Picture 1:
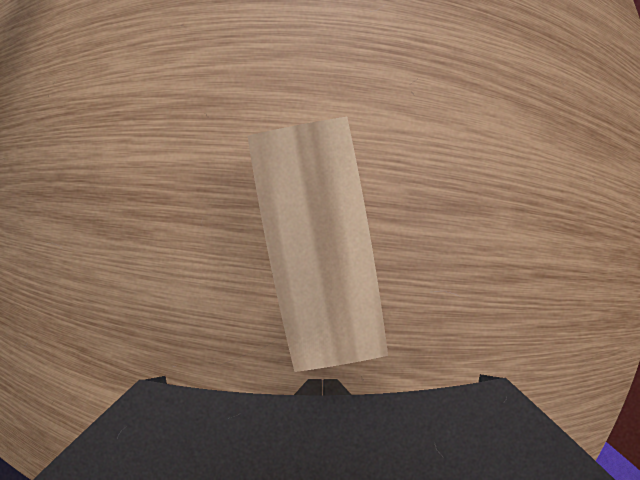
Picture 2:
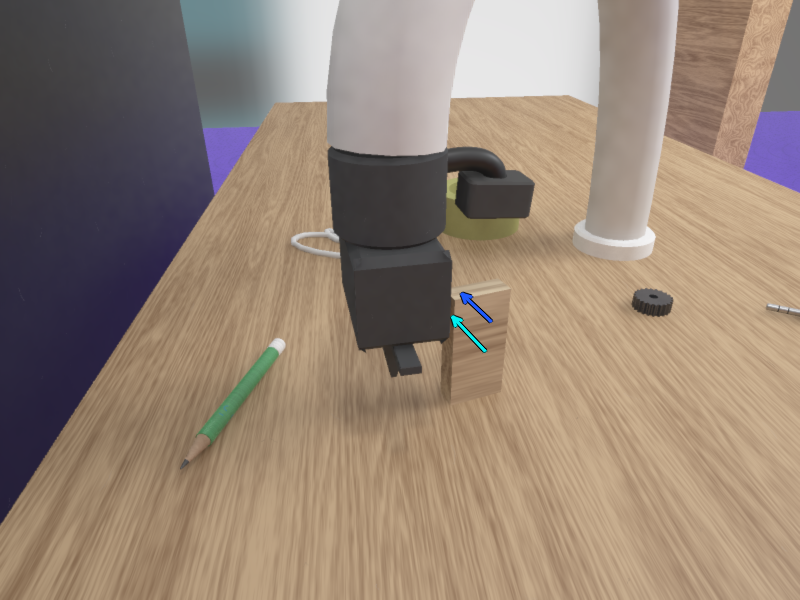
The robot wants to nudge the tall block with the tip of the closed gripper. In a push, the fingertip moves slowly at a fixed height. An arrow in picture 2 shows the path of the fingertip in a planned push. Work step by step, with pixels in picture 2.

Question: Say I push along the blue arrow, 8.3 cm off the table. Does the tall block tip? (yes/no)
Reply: Center of mass: (473, 343)
Path: (490, 321) to (462, 294)
The push is 8.3 cm up, and the edge of the base is 1.0 cm past the center of mass.
Tipping takes table friction over about 0.1, and most tables have more.
Answer: yes
